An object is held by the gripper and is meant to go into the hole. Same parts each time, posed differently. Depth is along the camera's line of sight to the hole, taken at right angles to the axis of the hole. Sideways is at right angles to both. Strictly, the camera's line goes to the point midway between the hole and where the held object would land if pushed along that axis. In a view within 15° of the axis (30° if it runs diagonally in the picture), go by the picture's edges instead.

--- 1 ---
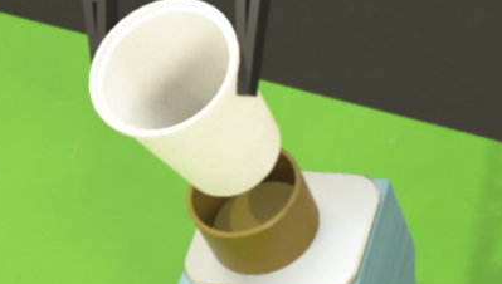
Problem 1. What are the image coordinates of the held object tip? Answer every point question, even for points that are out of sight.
[231, 149]

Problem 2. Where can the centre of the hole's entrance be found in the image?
[243, 187]

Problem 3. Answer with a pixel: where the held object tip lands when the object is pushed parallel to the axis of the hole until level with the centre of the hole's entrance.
[245, 177]

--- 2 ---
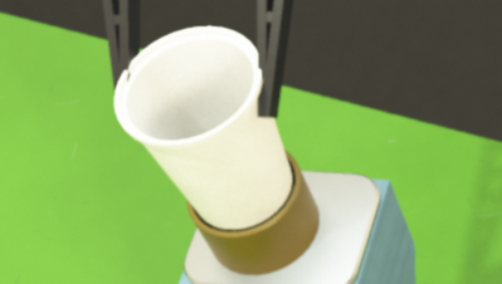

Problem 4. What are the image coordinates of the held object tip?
[243, 187]

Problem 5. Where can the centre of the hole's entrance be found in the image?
[243, 187]

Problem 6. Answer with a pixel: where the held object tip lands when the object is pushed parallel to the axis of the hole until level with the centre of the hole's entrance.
[243, 187]

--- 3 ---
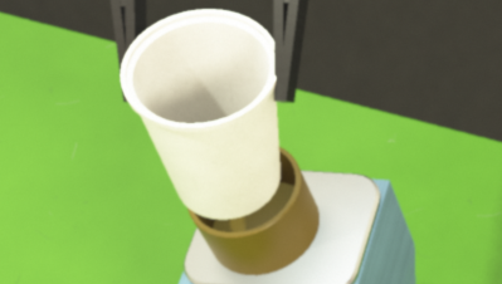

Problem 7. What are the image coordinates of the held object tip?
[228, 177]

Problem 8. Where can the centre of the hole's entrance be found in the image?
[243, 187]

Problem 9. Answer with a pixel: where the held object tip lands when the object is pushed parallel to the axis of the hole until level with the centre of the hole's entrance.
[240, 199]

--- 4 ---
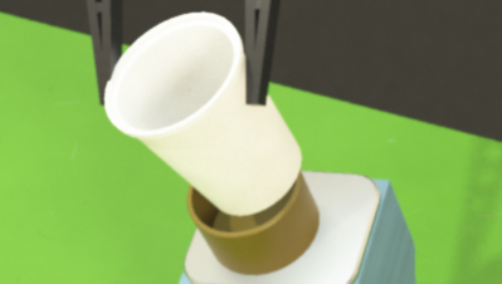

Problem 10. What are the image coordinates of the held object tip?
[255, 172]

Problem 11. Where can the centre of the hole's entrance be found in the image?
[243, 187]

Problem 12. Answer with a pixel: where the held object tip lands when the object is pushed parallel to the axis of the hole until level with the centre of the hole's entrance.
[260, 182]

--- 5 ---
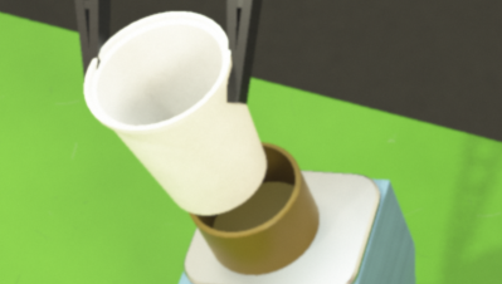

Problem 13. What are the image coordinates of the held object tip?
[217, 173]

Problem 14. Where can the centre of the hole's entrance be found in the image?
[243, 187]

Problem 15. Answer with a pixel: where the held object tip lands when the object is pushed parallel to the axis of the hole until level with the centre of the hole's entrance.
[222, 181]

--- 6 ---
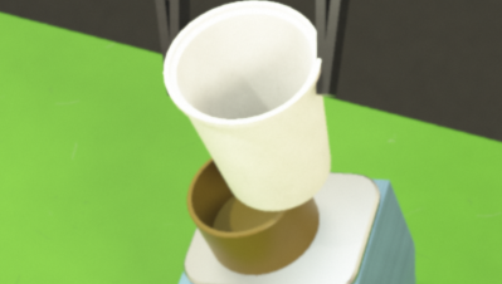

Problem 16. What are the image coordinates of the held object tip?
[279, 167]

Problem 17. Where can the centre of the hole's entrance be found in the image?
[243, 187]

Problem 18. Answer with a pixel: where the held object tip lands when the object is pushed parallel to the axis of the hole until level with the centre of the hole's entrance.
[290, 191]

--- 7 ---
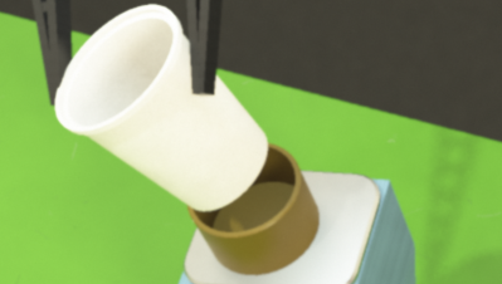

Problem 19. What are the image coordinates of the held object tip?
[224, 167]

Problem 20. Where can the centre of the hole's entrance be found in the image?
[243, 187]

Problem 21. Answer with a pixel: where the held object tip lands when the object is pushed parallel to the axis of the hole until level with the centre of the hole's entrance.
[240, 195]

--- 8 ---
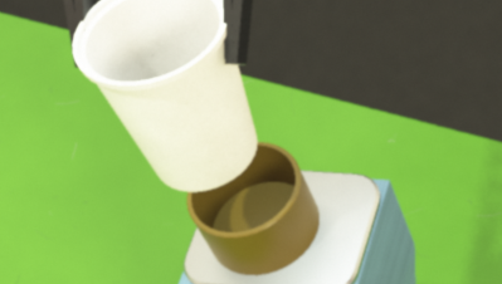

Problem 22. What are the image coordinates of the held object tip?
[205, 151]

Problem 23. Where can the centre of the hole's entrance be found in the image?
[243, 187]

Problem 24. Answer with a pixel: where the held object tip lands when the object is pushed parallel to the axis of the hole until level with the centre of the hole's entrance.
[230, 196]
